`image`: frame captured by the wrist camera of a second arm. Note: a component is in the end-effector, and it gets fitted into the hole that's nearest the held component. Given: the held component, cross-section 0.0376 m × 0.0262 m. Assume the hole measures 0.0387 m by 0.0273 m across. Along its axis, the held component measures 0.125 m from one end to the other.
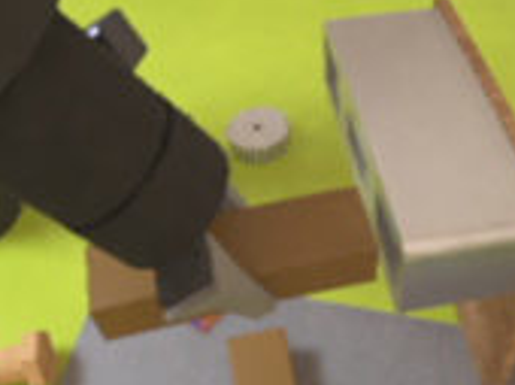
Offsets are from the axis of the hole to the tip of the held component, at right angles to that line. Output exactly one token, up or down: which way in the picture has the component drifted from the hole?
up
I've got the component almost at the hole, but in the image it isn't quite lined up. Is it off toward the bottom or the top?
top
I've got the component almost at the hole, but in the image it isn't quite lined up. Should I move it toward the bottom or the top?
bottom
